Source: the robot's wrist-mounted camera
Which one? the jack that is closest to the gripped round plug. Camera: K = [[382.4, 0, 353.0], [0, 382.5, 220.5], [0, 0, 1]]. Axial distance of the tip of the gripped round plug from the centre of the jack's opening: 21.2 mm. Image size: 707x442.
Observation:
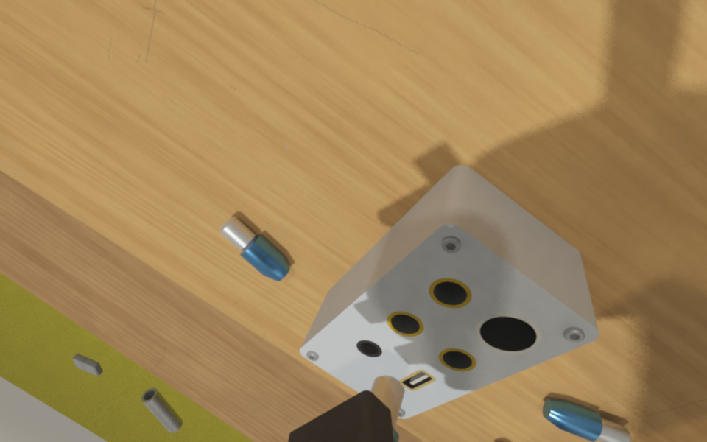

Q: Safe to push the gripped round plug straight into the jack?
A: Not yet. Tilt the gripped round plug's back end 3 degrees to the right, pivoting on its leading end. Then push it straight in.
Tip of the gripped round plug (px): [390, 382]
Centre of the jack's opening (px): [405, 324]
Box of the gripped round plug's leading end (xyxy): [379, 375, 401, 389]
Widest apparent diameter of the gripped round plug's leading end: 23 px
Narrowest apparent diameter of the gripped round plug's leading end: 12 px
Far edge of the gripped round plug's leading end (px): [389, 387]
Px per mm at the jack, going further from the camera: 1.9
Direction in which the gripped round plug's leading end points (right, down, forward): [0.34, -0.57, 0.74]
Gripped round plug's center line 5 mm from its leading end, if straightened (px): [386, 398]
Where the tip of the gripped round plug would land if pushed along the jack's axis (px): [405, 324]
